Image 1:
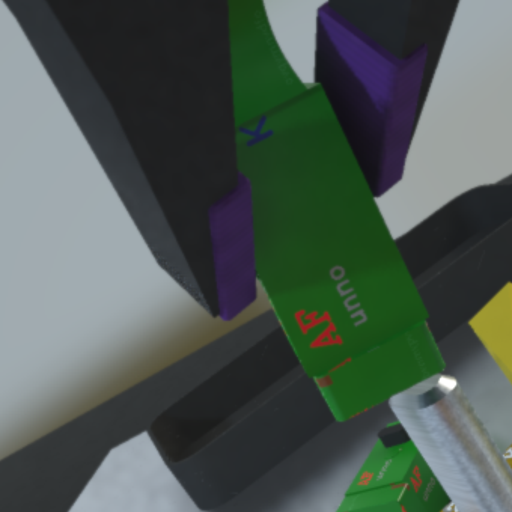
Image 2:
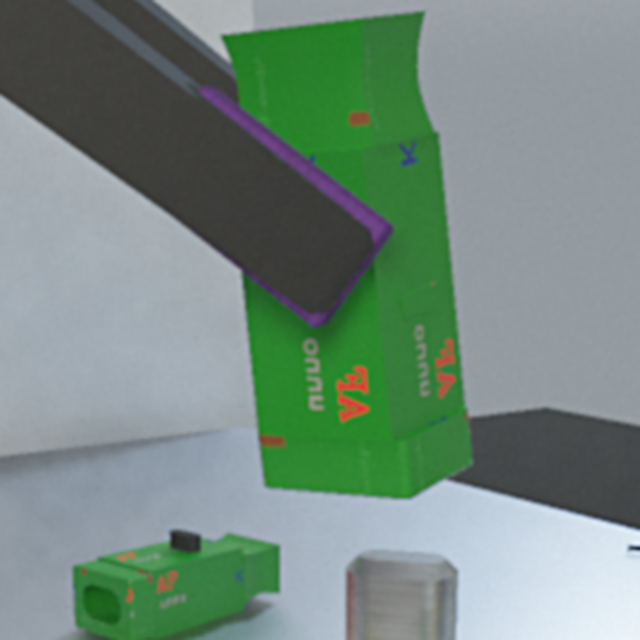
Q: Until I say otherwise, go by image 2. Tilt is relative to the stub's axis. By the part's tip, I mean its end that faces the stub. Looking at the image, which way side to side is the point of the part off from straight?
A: Right
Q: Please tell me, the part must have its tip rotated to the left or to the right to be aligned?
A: To the left.
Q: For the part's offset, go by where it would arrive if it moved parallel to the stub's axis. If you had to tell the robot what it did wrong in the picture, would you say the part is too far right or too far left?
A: I'd say it's too far left.
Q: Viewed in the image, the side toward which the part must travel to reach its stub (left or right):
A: Right
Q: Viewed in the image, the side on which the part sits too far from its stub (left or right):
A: Left
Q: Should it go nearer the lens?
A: Yes
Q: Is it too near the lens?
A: No
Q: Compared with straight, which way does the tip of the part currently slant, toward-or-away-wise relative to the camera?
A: Away from the camera
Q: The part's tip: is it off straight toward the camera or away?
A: Away, by 4°.
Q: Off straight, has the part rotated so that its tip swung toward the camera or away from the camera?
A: Away from the camera
